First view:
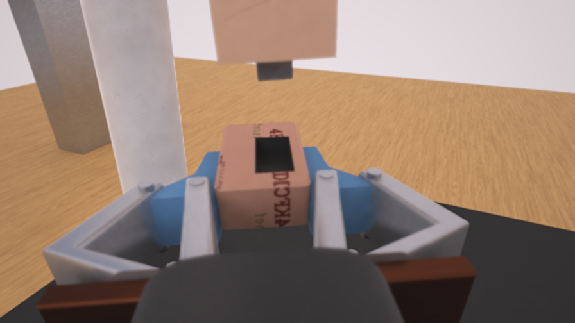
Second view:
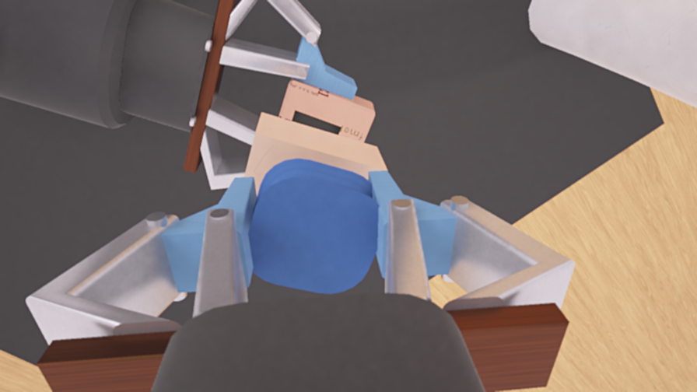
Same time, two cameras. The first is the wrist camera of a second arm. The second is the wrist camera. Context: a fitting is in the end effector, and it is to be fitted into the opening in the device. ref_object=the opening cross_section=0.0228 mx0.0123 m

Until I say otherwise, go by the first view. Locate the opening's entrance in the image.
(273, 153)
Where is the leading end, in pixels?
(273, 72)
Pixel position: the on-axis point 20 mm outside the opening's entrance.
(271, 97)
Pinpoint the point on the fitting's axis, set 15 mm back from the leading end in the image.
(269, 16)
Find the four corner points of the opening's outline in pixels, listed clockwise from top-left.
(255, 137), (288, 136), (294, 171), (255, 173)
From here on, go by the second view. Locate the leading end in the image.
(311, 153)
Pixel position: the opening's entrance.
(314, 130)
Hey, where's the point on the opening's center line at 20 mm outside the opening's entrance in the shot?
(311, 145)
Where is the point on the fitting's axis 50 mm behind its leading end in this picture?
(314, 213)
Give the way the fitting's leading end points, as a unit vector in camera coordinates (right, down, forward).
[-0.10, -0.47, 0.88]
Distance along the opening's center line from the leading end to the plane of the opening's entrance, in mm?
28 mm
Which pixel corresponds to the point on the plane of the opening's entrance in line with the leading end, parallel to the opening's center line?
(315, 132)
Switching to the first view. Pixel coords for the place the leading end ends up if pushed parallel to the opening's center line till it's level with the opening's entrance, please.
(275, 151)
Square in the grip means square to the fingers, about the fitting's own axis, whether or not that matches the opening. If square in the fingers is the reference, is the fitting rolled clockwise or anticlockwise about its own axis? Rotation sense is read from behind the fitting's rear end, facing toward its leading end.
clockwise
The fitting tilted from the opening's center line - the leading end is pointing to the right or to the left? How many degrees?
right, 1.6°
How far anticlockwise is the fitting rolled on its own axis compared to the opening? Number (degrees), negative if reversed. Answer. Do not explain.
1.7
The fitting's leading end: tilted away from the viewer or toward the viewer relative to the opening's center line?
toward
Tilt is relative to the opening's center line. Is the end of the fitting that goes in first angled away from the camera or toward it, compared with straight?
toward
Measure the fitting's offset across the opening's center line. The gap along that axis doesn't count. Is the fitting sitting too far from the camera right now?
Yes
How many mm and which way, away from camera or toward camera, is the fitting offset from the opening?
1 mm away from the camera.
